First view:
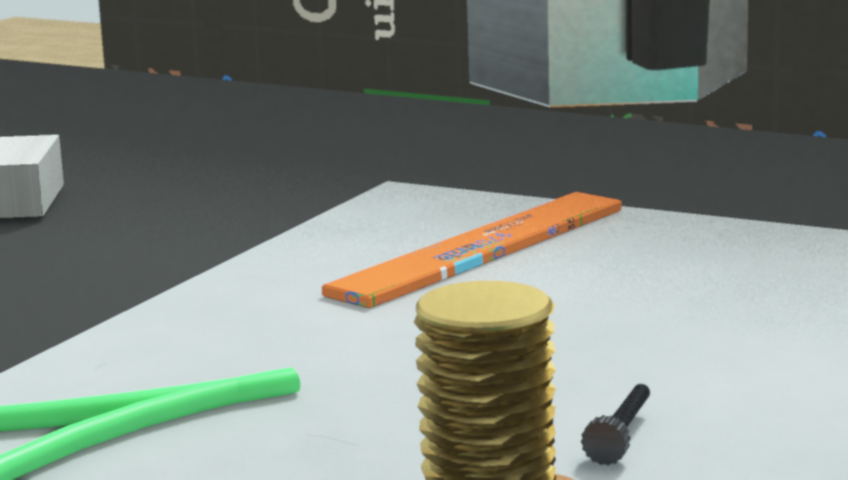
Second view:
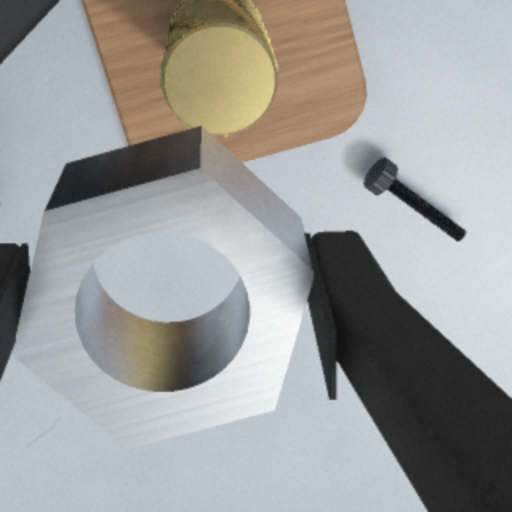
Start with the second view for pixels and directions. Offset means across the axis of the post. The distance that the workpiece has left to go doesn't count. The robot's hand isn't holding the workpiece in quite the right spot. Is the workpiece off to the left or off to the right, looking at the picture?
It's off to the left.
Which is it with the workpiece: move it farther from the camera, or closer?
Move it closer to the camera, 19 mm.
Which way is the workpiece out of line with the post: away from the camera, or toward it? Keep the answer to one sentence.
It is out of line away from the camera.
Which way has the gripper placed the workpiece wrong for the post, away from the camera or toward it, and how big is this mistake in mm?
Away from the camera, 19 mm.
